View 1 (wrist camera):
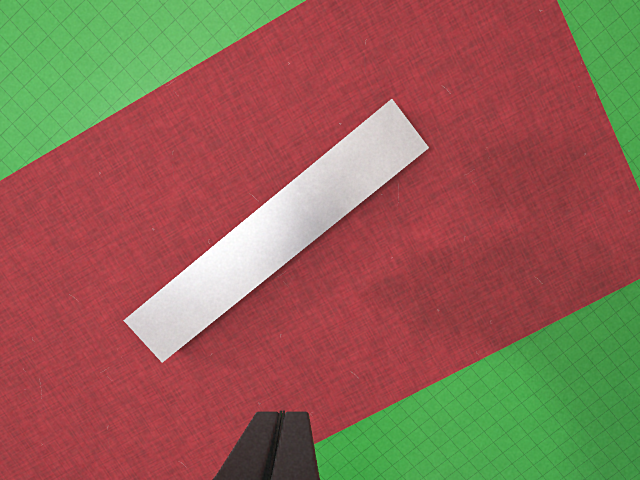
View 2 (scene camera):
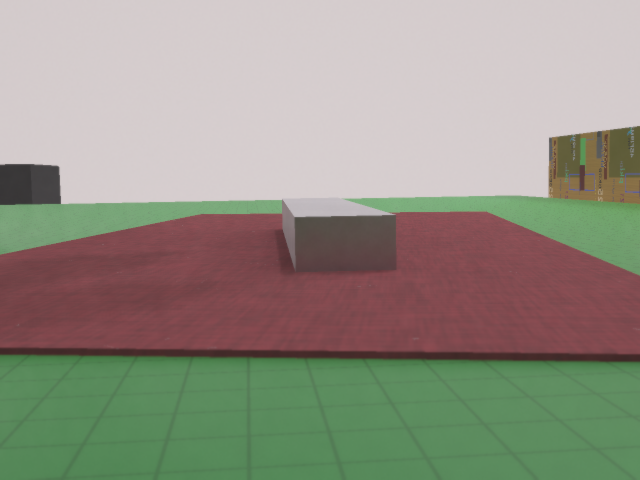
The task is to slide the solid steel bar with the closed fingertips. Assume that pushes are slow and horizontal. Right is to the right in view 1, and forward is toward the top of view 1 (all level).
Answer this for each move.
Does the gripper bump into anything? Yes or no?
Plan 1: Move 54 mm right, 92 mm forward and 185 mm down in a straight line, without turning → Yes
